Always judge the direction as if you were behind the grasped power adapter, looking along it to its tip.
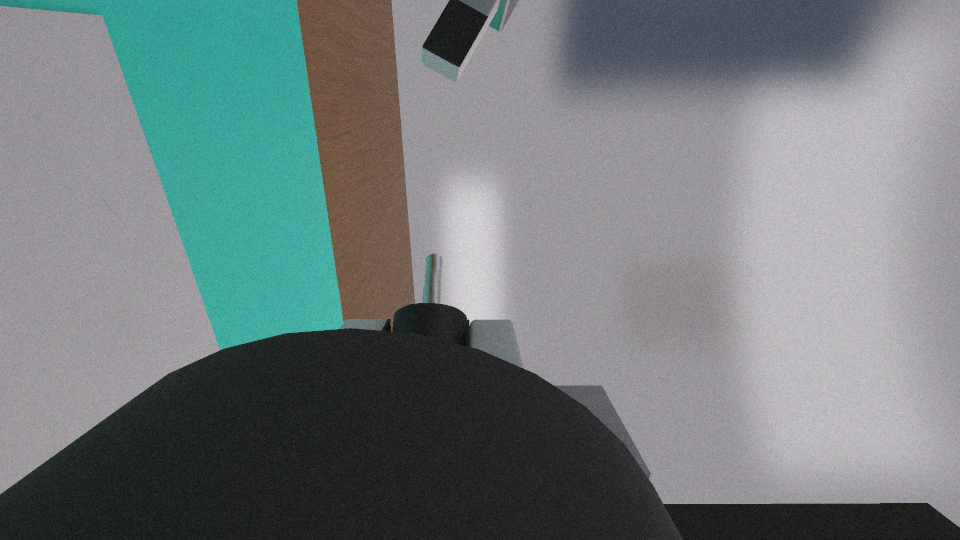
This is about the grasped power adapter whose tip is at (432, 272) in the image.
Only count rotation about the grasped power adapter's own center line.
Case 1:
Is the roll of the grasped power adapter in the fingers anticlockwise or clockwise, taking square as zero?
Clockwise
